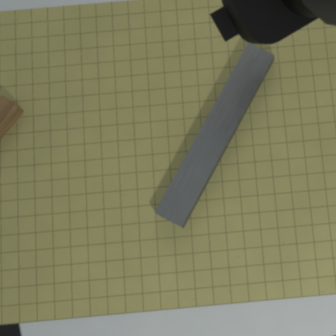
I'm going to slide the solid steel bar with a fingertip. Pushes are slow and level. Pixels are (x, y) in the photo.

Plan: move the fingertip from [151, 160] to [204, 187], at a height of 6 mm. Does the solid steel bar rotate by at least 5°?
Yes

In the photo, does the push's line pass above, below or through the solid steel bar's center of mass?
Below it

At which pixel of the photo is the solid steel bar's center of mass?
[216, 133]

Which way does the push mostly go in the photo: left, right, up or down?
right
